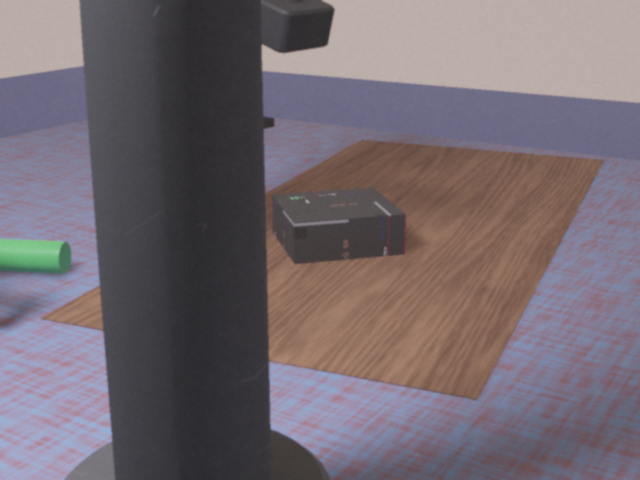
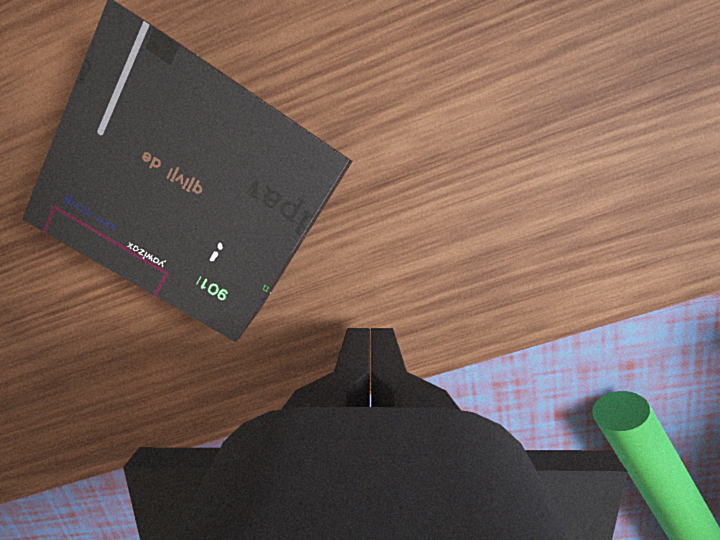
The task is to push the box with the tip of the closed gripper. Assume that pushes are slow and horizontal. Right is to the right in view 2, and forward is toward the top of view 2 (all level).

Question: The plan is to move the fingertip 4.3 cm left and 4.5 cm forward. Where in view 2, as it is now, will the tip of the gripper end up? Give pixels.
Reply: [232, 225]

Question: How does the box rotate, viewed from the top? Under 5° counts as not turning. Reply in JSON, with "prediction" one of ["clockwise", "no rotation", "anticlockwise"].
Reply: {"prediction": "no rotation"}
